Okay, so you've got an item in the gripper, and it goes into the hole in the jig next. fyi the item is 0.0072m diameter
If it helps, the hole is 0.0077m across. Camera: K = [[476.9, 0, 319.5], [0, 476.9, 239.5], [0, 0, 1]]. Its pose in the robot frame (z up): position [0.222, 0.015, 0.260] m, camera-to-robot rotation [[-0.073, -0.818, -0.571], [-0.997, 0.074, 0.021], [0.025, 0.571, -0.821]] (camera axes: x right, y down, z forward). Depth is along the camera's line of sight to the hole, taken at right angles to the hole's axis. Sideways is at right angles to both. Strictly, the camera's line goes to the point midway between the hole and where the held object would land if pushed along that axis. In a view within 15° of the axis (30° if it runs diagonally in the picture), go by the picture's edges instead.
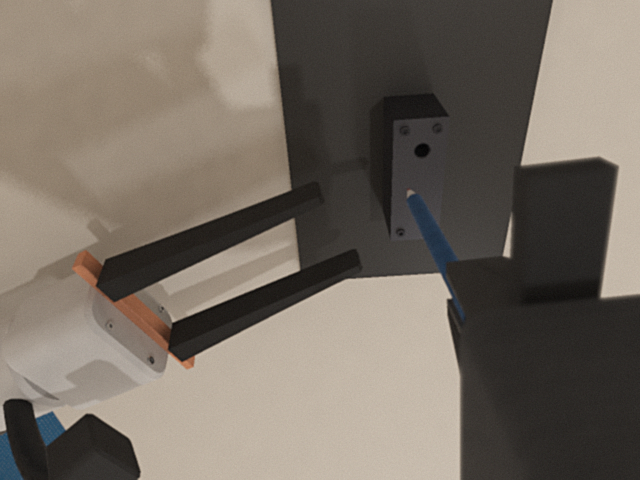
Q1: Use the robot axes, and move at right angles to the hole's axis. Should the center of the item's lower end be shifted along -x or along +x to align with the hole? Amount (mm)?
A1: 9 mm +x
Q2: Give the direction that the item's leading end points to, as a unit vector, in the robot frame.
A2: [-0.18, -0.01, -0.98]
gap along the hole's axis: 22 mm
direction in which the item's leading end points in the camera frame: [0.00, -0.41, 0.91]
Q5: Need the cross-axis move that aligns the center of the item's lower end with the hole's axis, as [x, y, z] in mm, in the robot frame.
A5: [8.5, -10.7, 0.0]
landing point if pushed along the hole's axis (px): [400, 168]
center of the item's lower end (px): [408, 189]
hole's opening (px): [422, 151]
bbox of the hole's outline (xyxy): [414, 143, 429, 158]
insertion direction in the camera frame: [-0.03, -0.57, 0.82]
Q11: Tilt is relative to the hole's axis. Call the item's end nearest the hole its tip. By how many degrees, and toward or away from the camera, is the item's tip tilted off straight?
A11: 10 degrees, away from the camera.
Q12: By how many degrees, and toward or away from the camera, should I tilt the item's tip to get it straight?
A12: 10 degrees, toward the camera.
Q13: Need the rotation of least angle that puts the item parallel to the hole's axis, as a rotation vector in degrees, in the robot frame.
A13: [1, -10, 0]
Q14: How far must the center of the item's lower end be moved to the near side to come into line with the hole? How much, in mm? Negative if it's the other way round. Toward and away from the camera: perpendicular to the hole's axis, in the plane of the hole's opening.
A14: +4
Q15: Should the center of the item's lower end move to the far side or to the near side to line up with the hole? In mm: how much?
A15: 4 mm to the near side
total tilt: 10°
